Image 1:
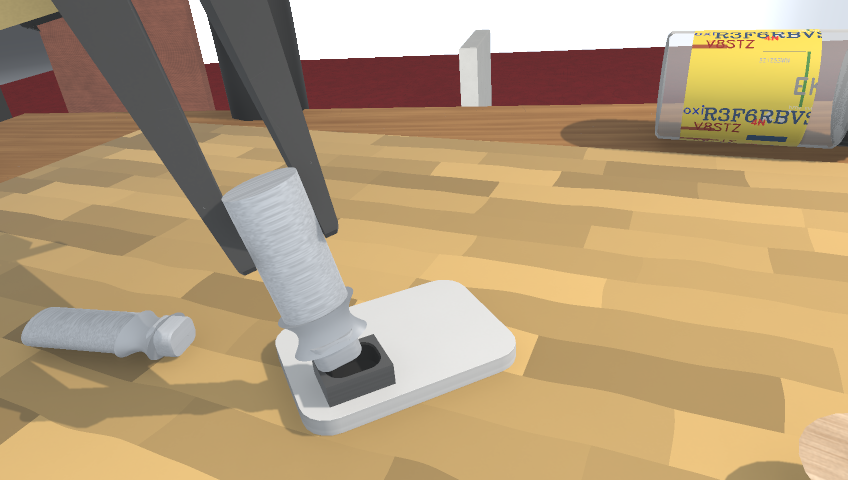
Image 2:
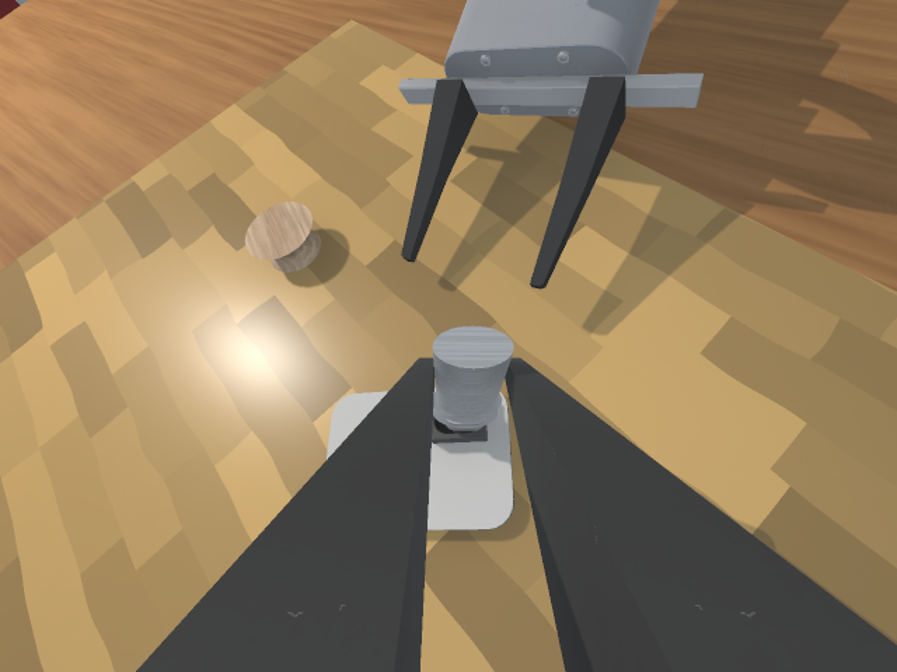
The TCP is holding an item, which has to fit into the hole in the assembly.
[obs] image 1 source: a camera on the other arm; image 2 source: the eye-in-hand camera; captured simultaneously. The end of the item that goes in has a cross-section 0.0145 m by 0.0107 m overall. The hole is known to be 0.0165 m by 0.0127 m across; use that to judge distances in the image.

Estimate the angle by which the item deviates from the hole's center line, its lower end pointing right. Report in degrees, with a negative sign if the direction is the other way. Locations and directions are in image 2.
-11
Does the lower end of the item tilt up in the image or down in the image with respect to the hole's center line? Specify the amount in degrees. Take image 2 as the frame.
1 deg down
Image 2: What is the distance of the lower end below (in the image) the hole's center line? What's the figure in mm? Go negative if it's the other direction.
1.3
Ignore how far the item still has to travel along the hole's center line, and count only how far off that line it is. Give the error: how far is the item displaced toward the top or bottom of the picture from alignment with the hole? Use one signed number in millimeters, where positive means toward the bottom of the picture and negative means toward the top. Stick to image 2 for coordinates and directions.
+1.3 mm
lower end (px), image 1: [338, 355]
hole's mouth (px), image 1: [351, 359]
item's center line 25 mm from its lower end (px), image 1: [309, 292]
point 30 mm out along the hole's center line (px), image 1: [337, 276]
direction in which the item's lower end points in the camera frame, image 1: [0.25, 0.81, 0.53]
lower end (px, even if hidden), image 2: [464, 416]
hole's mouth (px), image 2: [456, 415]
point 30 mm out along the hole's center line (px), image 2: [439, 390]
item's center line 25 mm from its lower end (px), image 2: [467, 394]
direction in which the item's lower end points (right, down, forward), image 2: [0.00, 0.45, 0.89]
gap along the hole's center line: 2.1 mm
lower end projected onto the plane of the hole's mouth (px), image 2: [465, 418]
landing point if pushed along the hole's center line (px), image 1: [339, 360]
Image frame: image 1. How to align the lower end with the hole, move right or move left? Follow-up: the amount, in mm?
3.6 mm right
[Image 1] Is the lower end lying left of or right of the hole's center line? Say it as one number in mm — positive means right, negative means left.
-3.6
